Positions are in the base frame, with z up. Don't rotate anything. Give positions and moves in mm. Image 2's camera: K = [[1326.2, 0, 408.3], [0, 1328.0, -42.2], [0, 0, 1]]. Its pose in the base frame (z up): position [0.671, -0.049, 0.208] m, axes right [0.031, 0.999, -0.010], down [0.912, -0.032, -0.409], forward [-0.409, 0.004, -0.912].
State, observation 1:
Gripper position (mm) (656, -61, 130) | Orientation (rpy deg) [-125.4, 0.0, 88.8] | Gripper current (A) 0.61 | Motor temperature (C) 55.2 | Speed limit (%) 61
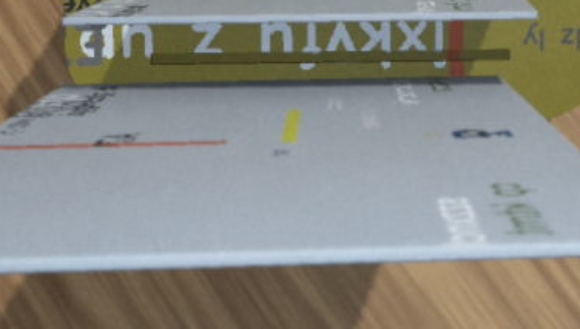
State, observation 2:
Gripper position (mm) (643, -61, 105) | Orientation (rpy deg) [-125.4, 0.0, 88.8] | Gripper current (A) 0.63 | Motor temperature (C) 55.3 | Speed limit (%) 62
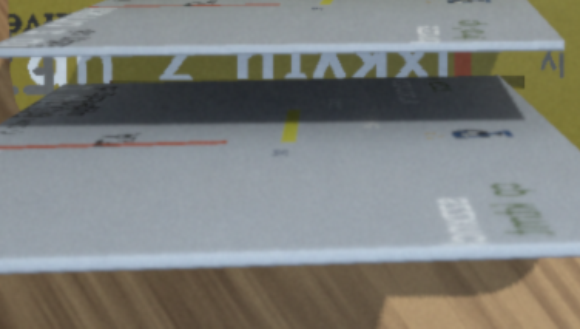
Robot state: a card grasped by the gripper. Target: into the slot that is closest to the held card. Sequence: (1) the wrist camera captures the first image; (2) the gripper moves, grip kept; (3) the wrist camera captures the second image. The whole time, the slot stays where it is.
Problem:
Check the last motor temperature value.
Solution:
55.3 C
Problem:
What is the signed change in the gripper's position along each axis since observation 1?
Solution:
(-13, 0, -25)
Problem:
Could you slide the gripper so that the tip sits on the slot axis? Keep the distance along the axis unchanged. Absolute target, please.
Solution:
(645, -58, 104)
